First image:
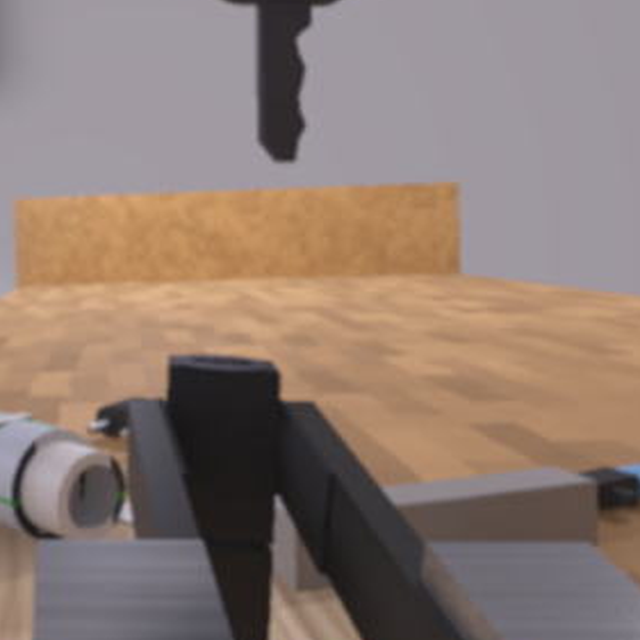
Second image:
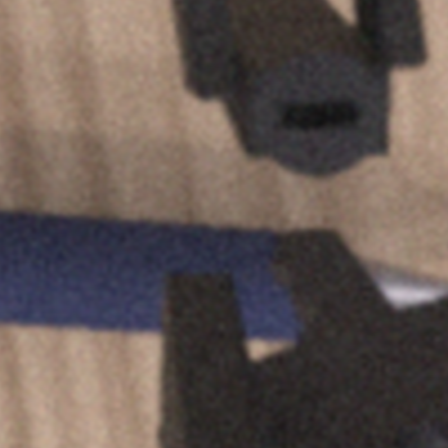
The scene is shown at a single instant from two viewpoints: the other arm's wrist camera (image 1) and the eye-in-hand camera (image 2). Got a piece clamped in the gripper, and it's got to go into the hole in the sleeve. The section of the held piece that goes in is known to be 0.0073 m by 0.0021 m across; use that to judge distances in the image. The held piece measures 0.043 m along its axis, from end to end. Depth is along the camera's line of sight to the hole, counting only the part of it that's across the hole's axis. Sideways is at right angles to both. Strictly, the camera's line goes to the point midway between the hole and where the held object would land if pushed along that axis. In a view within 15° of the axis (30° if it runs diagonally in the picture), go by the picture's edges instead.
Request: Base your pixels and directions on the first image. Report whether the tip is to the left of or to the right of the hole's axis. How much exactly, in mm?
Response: 7 mm right
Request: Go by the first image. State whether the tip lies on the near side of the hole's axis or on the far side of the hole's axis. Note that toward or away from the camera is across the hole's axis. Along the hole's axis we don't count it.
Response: Far side
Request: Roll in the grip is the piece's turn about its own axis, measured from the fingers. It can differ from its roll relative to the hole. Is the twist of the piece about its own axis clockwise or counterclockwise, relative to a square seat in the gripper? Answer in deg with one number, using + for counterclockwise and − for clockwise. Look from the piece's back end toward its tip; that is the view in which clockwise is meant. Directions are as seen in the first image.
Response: +19
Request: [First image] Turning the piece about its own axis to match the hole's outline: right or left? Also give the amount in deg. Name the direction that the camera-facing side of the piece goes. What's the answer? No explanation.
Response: 17° left
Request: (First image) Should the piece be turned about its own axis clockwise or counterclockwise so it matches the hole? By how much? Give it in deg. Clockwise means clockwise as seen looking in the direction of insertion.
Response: 17° clockwise
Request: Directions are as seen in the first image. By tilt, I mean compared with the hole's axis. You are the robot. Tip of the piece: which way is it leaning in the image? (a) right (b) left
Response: a
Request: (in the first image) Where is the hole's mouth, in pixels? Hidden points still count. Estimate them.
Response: (222, 362)
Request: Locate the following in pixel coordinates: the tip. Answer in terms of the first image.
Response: (285, 162)
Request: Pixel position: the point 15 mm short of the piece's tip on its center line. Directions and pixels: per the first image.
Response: (284, 52)
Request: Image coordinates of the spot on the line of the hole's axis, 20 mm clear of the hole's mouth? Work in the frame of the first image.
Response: (228, 214)
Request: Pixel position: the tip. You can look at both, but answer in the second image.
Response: (290, 242)
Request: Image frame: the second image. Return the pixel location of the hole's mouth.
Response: (319, 115)
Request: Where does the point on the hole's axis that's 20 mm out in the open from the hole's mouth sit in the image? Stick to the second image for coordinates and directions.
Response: (361, 177)
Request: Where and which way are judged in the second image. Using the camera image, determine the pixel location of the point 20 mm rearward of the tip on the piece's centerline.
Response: (351, 335)
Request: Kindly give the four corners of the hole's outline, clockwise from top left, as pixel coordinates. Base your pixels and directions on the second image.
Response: (280, 102), (359, 101), (359, 128), (279, 129)
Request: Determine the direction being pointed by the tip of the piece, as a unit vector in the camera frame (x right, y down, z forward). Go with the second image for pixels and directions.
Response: [-0.10, -0.19, 0.98]
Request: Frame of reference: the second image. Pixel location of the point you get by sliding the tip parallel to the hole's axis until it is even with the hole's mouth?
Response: (244, 146)
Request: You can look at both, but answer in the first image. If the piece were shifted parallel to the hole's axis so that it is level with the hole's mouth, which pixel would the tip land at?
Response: (276, 361)
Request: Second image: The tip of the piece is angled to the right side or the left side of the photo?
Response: It is angled to the left side.
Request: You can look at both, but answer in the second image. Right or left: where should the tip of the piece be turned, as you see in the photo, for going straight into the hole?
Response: right
